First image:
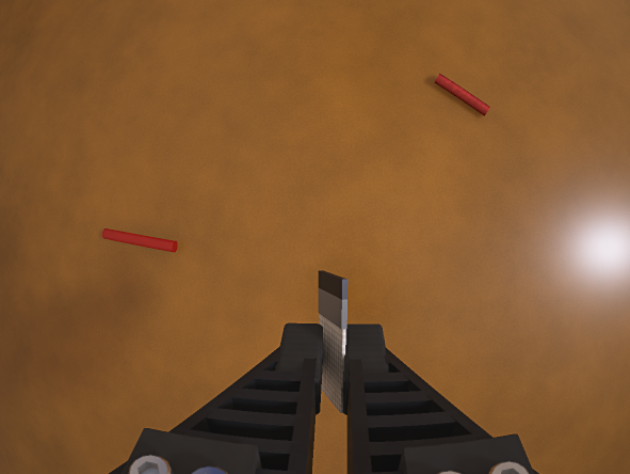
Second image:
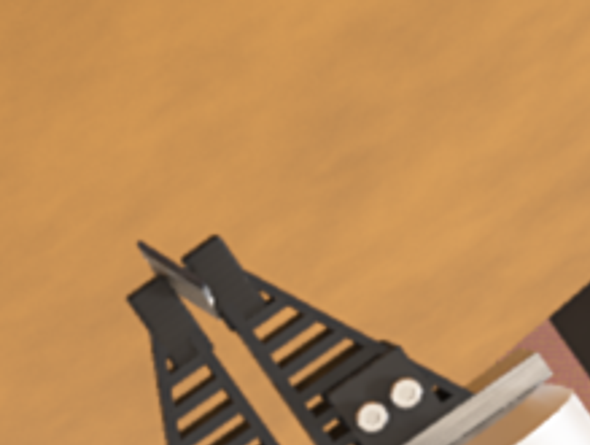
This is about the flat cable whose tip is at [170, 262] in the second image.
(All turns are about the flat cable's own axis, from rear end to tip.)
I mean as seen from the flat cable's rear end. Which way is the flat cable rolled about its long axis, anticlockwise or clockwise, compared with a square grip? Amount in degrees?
20° clockwise
